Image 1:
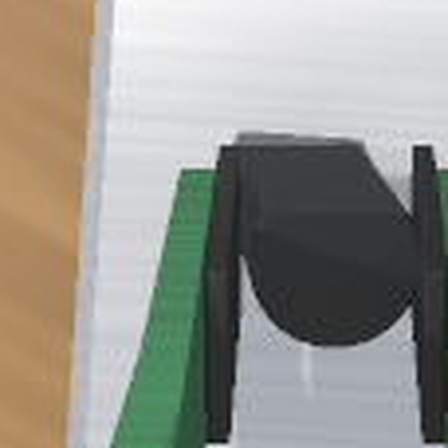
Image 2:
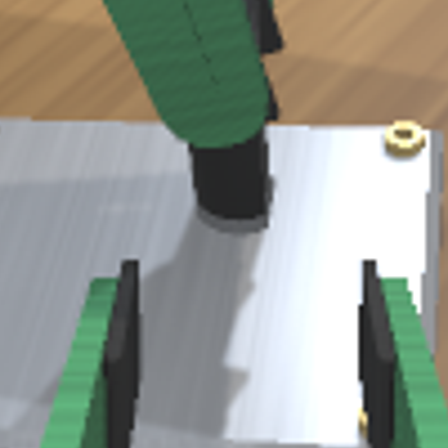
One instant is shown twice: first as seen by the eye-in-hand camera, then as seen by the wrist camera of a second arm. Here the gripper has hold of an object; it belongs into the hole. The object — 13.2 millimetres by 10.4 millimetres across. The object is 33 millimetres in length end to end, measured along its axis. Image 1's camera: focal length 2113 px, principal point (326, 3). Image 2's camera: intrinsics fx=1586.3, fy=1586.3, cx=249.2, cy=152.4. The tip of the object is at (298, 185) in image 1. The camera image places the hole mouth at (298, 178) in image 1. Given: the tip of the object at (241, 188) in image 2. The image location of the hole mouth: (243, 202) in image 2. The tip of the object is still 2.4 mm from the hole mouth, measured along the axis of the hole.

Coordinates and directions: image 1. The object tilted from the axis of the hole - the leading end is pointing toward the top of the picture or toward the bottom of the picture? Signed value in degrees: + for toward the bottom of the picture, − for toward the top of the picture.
0
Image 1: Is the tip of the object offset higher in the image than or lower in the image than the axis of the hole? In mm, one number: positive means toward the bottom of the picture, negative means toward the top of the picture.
0.2
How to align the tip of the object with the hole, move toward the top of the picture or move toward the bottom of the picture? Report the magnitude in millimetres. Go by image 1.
0.2 mm up
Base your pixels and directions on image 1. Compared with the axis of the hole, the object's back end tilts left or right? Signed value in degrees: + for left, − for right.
-5
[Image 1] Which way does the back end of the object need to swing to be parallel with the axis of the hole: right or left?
left
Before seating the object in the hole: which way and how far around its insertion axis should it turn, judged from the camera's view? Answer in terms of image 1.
clockwise 4°
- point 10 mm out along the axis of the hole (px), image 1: (299, 198)
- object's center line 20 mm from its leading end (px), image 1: (319, 228)
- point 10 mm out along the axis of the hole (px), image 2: (238, 146)
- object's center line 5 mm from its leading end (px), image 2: (238, 162)
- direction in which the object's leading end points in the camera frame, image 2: [0.07, 0.73, 0.68]
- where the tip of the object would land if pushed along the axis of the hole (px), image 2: (242, 202)
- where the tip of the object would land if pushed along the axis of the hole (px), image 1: (298, 180)
